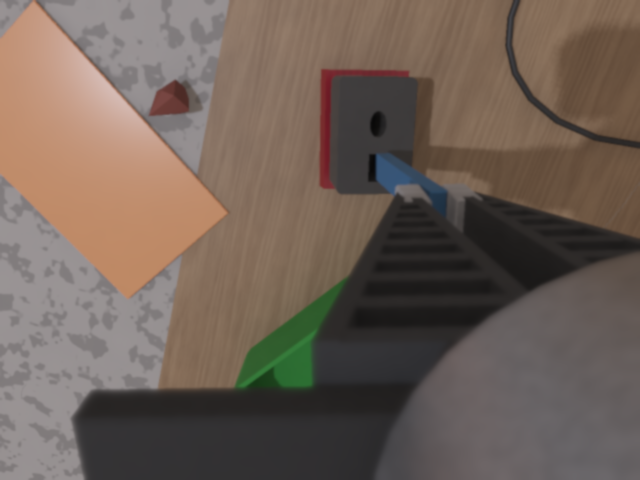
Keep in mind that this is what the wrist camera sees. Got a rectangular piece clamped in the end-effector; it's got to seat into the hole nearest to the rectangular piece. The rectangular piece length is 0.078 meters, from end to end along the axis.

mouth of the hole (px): (376, 168)
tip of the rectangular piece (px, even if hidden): (382, 166)
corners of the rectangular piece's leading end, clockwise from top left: (377, 154), (387, 154), (387, 177), (377, 178)
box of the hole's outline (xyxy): [367, 153, 384, 182]
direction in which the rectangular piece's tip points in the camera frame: [-0.11, -0.31, 0.94]
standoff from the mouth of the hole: 11.7 mm
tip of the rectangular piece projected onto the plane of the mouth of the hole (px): (376, 161)
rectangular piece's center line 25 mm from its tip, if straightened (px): (396, 177)
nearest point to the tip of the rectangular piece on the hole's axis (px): (381, 172)

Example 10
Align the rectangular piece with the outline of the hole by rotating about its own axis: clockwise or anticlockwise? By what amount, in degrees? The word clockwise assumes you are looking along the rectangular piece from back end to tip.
2° clockwise

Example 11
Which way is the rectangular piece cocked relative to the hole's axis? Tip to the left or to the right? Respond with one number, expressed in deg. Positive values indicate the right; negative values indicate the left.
+1

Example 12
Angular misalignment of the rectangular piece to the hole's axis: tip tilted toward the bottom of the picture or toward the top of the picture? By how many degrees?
0°

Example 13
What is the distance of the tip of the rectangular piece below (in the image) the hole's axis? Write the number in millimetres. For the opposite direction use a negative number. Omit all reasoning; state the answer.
-3.0

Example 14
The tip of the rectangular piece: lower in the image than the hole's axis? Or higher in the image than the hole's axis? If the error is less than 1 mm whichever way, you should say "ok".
higher

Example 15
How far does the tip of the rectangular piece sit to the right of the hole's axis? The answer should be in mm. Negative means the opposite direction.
+0.3
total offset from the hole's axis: 3.0 mm
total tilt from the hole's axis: 1°
